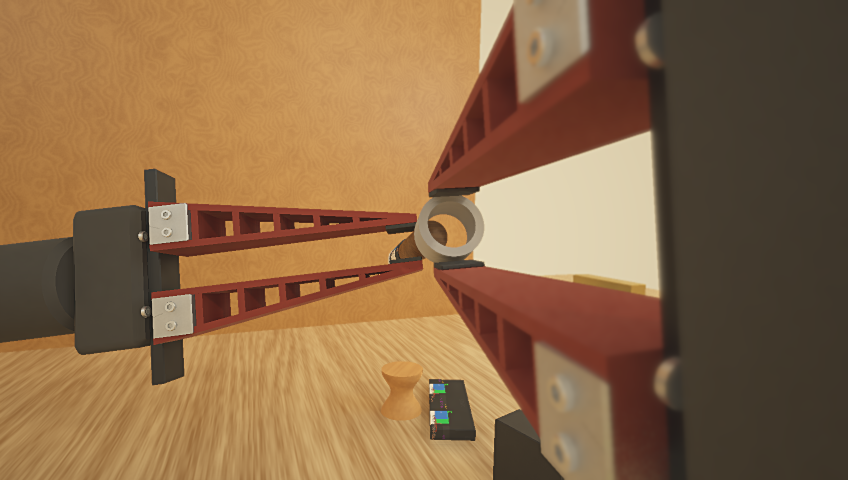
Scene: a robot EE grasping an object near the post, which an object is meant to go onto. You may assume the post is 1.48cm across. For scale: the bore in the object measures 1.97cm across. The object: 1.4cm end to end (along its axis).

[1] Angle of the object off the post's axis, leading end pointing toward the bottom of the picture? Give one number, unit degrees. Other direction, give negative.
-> 10.7

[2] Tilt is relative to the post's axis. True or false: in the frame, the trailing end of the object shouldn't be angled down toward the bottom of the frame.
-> False
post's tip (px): (431,236)
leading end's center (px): (444,235)
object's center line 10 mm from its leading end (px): (449,227)
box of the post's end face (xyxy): [414, 220, 447, 253]
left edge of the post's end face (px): (414,236)
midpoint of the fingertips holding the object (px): (450,228)
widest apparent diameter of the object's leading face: 62 px
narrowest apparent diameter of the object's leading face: 57 px
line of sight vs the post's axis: 13.7°
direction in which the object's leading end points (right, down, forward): [-0.15, 0.31, 0.94]
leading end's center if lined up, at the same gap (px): (432,235)
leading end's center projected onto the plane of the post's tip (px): (443,236)
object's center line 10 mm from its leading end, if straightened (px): (450,232)
